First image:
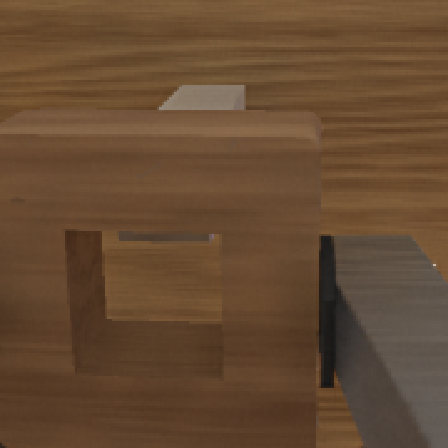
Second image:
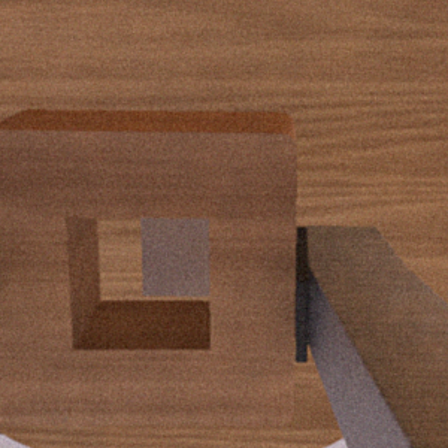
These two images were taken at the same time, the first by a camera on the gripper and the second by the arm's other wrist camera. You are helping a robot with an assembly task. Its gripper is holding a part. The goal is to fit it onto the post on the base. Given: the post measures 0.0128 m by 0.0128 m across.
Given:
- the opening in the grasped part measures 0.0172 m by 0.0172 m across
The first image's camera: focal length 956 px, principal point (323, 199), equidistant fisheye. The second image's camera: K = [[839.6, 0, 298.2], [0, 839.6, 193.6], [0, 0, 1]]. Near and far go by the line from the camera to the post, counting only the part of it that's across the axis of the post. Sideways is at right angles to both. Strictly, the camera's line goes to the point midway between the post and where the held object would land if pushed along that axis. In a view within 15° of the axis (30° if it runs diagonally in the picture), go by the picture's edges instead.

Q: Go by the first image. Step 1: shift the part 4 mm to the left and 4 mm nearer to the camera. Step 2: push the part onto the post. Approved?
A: Yes. It's already straight, so go ahead.
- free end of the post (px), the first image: (163, 197)
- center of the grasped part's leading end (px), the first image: (168, 258)
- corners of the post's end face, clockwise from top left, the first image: (115, 150), (209, 151), (210, 243), (119, 241)
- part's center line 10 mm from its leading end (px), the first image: (155, 285)
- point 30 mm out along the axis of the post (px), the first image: (120, 267)
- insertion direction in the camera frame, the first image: [-0.01, -0.25, 0.97]
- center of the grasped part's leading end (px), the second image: (159, 243)
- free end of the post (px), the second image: (182, 257)
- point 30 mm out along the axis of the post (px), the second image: (152, 337)
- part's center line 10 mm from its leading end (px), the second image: (148, 266)
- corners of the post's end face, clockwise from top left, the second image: (140, 217), (223, 218), (224, 296), (143, 295)
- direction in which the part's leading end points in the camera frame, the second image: [-0.02, -0.24, 0.97]
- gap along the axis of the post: 10 mm
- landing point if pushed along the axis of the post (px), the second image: (168, 224)
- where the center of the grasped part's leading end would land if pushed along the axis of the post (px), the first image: (179, 235)
